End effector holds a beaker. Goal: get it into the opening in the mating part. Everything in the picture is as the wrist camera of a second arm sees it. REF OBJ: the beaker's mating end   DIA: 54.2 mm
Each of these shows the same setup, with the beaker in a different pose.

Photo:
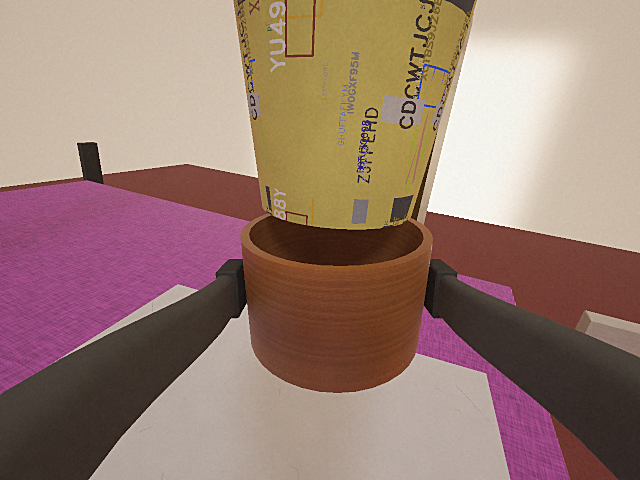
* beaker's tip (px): (336, 206)

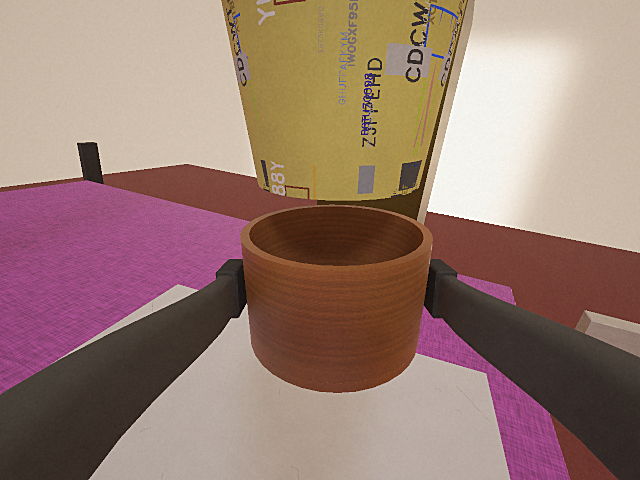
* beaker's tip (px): (337, 181)

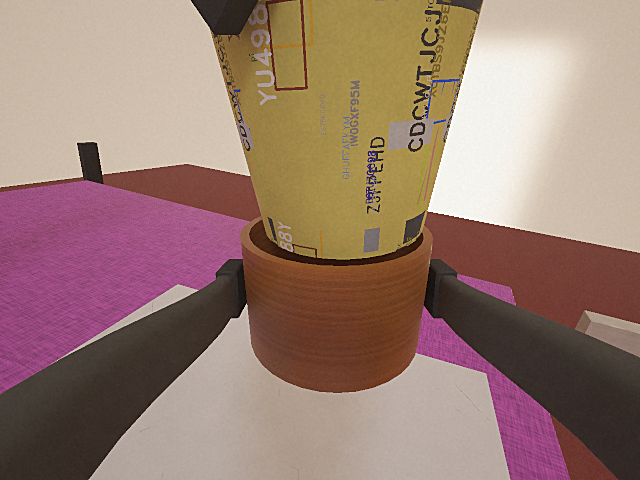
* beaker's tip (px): (342, 221)

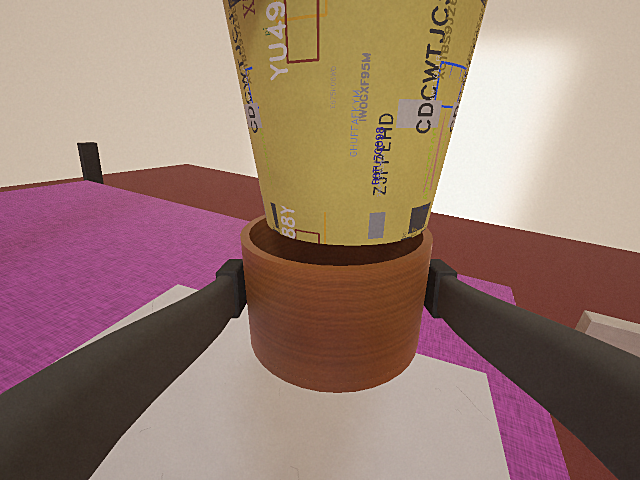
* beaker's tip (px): (345, 217)

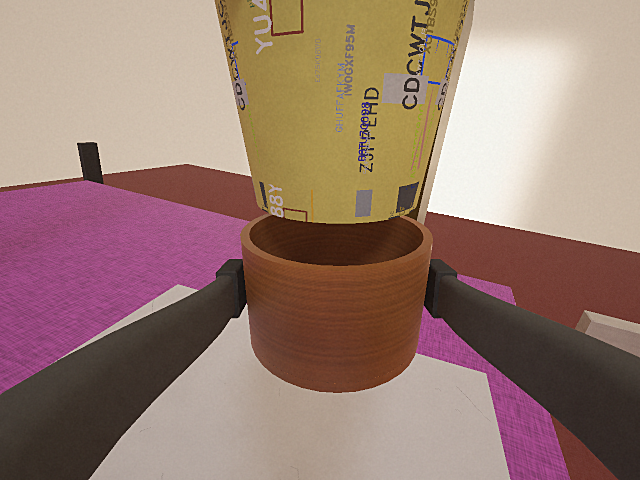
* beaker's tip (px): (335, 199)

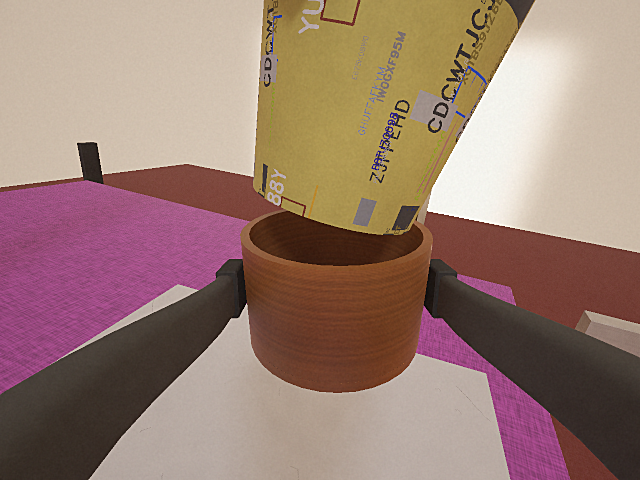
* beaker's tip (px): (332, 202)

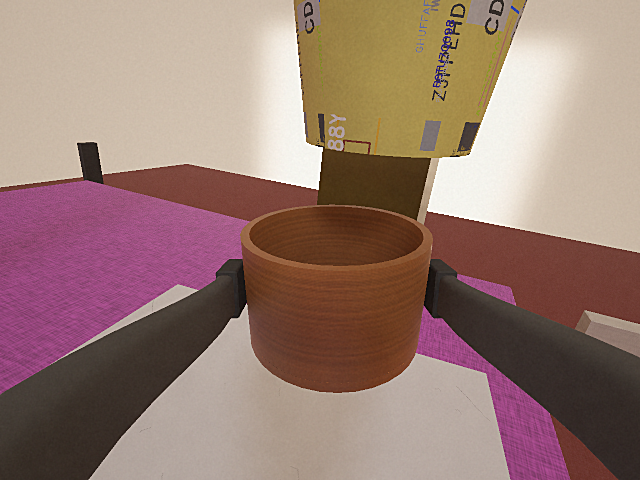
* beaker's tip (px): (384, 145)

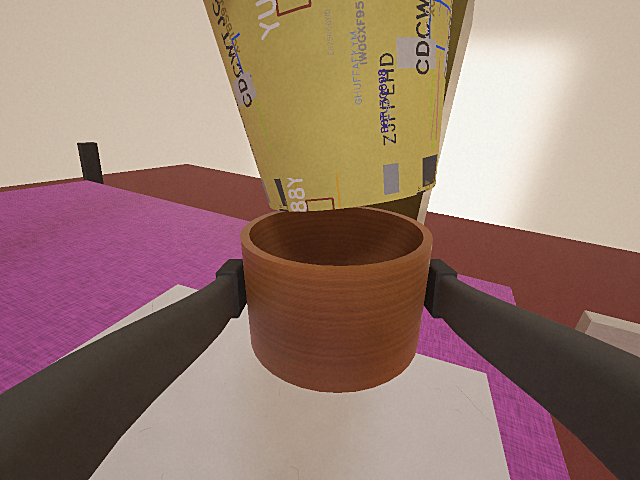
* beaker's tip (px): (349, 193)
